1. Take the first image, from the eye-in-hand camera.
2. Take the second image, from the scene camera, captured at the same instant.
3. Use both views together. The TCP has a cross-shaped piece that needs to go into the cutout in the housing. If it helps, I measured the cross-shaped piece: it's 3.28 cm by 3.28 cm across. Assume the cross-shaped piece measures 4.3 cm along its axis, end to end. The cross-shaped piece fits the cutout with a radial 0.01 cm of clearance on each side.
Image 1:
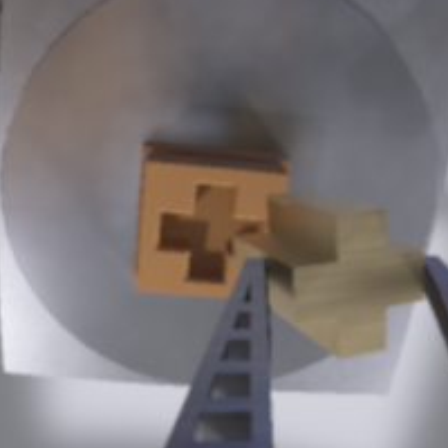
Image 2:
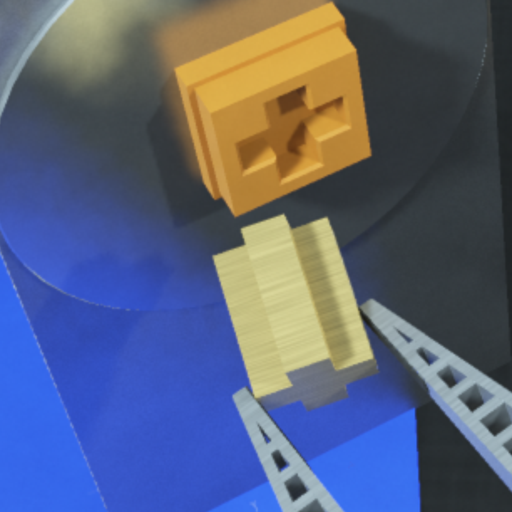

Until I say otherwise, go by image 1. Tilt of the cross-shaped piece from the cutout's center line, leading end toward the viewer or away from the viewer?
away
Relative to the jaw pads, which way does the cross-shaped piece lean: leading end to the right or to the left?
left
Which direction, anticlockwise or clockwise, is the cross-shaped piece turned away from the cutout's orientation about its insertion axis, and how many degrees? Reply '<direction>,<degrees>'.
anticlockwise,8
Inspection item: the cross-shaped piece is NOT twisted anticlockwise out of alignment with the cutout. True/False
False
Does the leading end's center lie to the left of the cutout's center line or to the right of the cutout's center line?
right
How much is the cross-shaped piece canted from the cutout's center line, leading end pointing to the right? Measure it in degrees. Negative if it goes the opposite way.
-15
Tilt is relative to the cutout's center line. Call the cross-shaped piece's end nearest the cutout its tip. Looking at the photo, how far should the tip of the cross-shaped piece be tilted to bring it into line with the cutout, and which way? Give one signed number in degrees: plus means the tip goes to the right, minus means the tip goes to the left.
15°
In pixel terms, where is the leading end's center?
(289,250)
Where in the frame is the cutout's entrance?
(210,234)
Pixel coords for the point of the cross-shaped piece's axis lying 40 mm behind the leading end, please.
(356,282)
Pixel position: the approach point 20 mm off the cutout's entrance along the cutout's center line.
(213,260)
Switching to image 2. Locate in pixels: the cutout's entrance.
(294,135)
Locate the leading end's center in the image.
(274,245)
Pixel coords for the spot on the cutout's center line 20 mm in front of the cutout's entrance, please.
(326,181)
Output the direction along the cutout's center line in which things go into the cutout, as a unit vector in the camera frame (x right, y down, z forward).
[-0.50, -0.67, 0.54]
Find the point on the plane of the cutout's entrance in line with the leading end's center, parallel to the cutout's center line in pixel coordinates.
(233,182)
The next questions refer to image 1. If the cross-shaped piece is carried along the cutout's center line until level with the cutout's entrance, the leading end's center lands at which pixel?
(276,217)
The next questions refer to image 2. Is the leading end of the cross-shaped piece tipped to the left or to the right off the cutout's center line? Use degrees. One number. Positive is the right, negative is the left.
14
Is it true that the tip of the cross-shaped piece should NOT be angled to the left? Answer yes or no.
no
